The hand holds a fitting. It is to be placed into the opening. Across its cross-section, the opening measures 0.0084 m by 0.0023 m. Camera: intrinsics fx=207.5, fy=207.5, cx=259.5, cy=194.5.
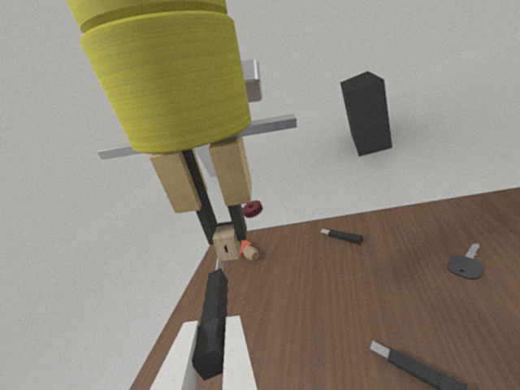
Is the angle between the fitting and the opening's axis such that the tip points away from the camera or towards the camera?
Away
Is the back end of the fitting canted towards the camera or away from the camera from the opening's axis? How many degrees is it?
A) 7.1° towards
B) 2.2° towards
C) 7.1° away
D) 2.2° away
A
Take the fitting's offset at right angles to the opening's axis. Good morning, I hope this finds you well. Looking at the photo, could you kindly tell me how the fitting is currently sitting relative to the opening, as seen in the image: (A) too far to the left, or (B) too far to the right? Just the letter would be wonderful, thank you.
A
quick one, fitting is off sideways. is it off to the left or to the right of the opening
to the left
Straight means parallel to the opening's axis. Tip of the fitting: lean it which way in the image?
Right
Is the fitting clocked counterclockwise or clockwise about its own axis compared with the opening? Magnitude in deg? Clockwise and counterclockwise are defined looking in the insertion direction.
Can't tell exactly from this view: somewhere between 9.0° counterclockwise and 37.0° counterclockwise. A closer look or another angle would help.
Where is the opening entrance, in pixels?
x=226, y=249
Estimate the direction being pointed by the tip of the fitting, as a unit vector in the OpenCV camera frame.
[-0.13, -0.30, 0.95]
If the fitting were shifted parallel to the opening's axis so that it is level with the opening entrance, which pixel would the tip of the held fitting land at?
x=224, y=246
